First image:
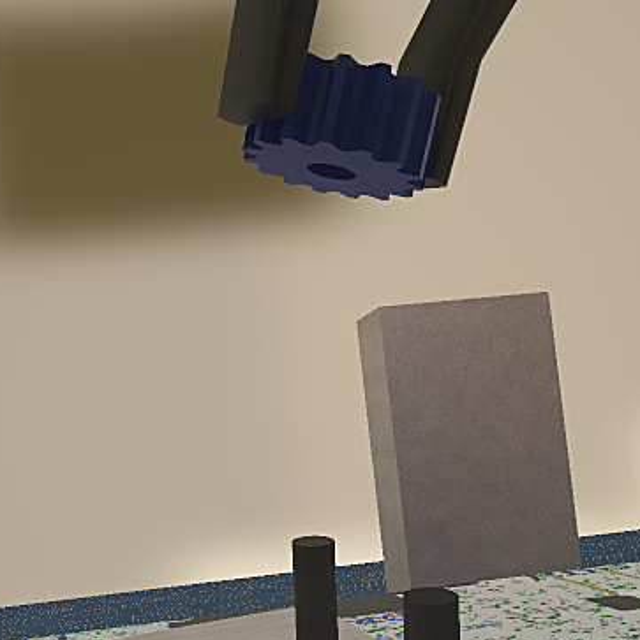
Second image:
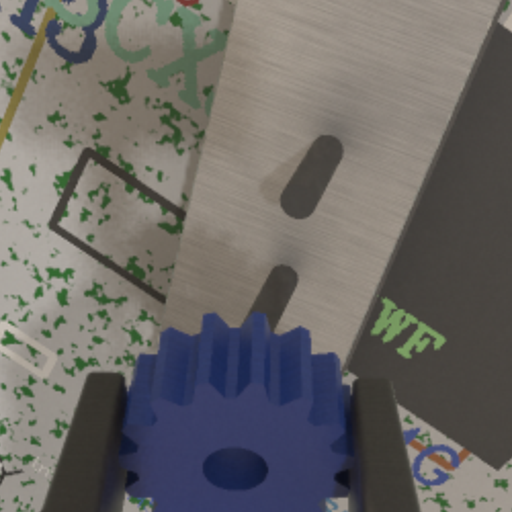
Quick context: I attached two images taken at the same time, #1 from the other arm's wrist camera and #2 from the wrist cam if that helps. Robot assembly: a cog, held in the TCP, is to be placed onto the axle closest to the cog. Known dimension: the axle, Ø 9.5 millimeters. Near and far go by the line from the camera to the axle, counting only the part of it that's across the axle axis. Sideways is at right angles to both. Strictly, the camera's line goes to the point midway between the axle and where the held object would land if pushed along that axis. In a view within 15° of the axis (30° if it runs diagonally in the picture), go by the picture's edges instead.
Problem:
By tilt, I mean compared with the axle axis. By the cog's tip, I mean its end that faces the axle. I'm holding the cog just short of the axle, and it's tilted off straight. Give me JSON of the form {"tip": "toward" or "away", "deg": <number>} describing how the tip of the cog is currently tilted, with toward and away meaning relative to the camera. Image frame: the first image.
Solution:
{"tip": "toward", "deg": 5}
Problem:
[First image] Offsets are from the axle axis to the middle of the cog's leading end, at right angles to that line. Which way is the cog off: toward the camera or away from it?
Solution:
Away from the camera, 5.0 mm.
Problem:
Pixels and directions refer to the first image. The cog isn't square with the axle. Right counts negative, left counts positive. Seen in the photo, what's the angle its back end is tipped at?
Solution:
-15°
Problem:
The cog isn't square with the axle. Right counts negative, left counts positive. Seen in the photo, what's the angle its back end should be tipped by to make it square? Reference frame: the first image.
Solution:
15°
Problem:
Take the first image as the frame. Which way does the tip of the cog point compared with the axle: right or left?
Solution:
Left
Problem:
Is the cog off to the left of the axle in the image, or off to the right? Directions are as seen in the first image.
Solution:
It's off to the right.
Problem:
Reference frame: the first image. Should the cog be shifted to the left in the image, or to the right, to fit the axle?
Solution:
It should be shifted to the left.
